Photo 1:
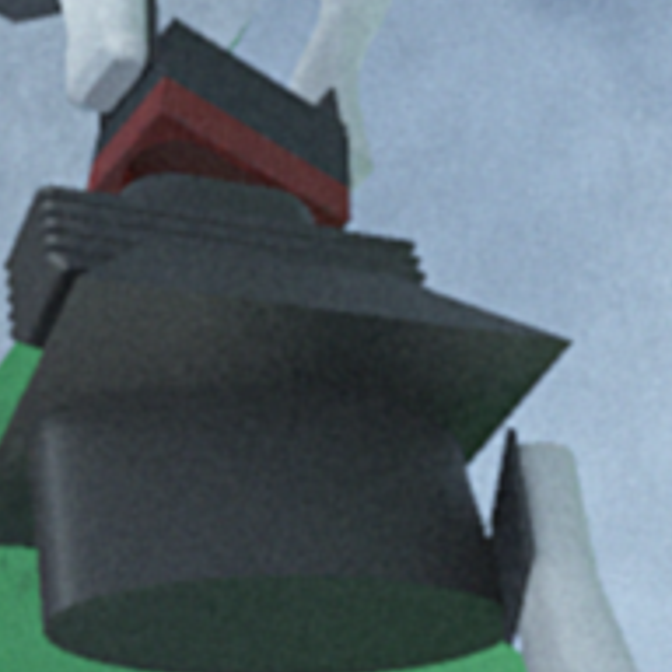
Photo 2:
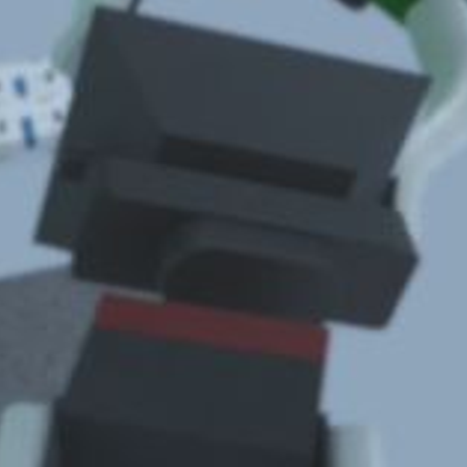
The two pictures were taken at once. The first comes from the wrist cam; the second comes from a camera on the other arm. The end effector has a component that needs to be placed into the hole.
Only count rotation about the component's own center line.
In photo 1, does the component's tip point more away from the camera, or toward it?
away
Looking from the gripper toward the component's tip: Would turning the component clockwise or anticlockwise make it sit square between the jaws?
anticlockwise
